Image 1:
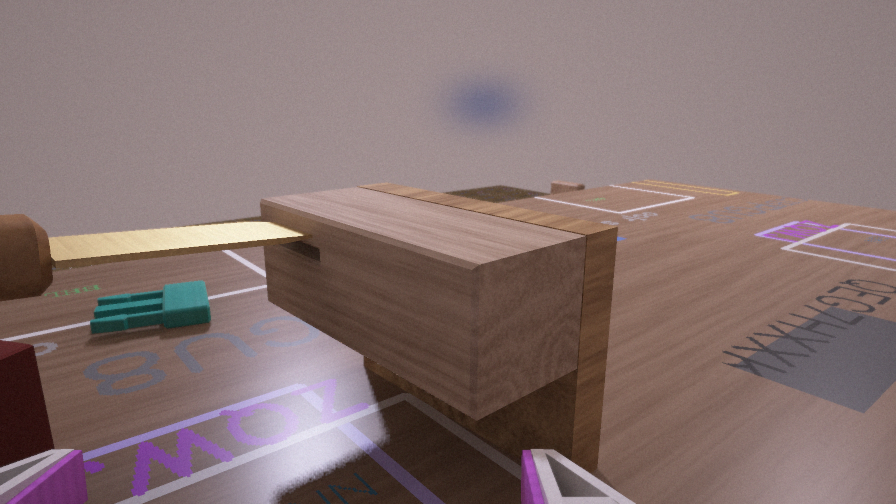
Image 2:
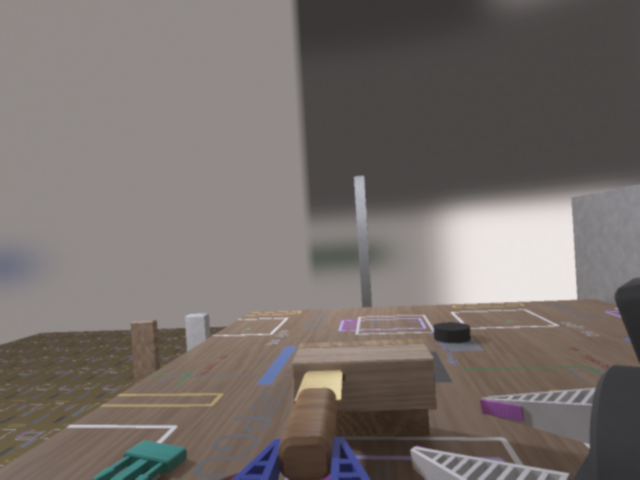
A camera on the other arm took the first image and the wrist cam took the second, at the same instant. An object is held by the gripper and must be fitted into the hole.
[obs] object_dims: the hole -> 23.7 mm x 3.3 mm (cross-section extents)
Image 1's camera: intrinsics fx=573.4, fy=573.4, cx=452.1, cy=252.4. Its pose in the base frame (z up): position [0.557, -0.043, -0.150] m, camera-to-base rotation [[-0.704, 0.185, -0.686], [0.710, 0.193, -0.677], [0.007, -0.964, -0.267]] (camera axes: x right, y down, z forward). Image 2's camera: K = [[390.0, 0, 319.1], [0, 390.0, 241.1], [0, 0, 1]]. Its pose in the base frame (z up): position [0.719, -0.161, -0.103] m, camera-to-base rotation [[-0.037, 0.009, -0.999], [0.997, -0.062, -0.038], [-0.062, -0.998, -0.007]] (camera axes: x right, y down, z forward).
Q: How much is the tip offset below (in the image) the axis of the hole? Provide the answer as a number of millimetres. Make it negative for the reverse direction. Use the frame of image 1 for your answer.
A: -4.5
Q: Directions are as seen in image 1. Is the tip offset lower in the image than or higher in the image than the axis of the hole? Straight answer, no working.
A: Higher
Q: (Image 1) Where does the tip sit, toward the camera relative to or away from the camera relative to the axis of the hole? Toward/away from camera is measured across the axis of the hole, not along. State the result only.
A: Toward
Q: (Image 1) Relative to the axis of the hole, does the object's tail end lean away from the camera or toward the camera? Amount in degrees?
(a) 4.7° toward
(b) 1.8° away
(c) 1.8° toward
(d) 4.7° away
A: c
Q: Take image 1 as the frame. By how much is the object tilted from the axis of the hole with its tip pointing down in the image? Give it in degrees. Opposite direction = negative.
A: 3.6
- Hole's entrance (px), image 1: [294, 246]
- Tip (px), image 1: [292, 229]
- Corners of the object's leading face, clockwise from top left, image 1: [275, 222], [312, 234], [312, 237], [275, 224]
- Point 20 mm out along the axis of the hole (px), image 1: [216, 261]
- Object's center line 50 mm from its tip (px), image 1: [59, 251]
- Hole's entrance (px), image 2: [324, 378]
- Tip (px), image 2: [324, 371]
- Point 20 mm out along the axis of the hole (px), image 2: [322, 391]
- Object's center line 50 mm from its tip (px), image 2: [317, 400]
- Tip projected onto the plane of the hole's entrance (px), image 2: [324, 371]
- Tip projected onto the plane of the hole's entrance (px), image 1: [293, 229]
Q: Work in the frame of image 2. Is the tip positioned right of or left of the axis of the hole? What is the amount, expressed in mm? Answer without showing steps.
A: Left, 1.1 mm
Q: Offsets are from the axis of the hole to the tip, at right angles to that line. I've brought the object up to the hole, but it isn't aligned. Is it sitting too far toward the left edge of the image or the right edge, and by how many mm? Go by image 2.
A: The left edge, 1.1 mm
